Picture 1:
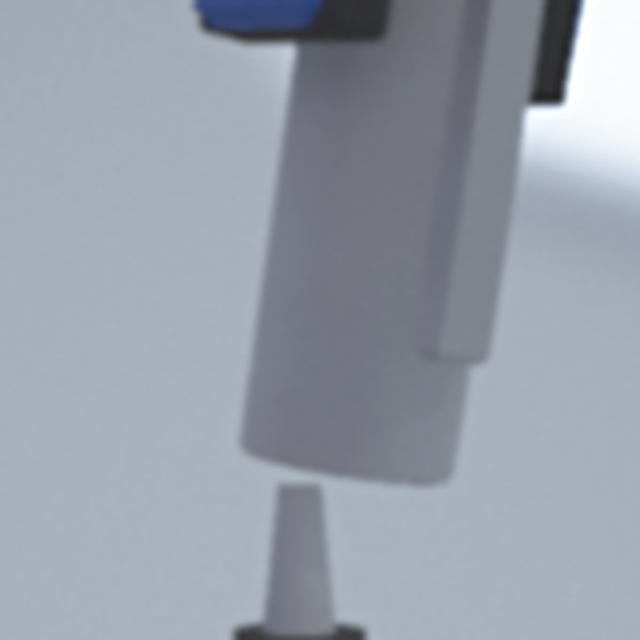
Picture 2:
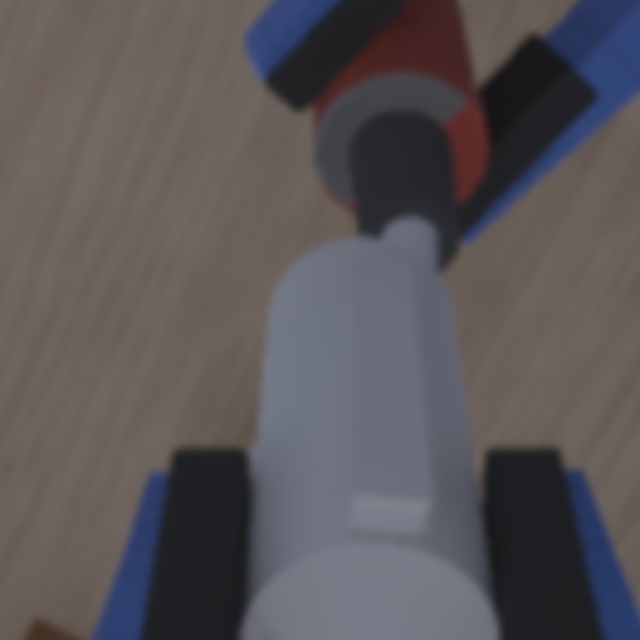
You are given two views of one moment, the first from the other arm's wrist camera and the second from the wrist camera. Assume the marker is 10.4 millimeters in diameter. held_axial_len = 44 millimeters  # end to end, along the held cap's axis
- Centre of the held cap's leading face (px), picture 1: (345, 463)
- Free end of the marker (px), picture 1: (299, 485)
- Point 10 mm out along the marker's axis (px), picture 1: (299, 341)
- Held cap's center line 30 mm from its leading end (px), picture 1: (407, 52)
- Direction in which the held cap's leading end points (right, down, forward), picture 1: [-0.14, 0.95, 0.27]
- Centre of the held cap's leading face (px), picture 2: (360, 320)
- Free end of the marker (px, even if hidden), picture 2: (416, 308)
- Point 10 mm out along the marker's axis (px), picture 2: (424, 382)
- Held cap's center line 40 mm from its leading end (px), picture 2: (368, 611)
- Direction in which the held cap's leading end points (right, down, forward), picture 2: [0.02, -0.40, 0.92]
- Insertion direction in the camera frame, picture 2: [-0.01, -0.56, 0.83]
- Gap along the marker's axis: 1 mm
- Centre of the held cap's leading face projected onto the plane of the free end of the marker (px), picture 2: (360, 309)
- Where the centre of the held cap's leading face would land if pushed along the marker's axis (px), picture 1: (345, 483)

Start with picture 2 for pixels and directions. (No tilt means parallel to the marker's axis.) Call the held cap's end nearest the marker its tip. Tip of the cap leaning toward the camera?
No

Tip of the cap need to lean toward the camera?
Yes
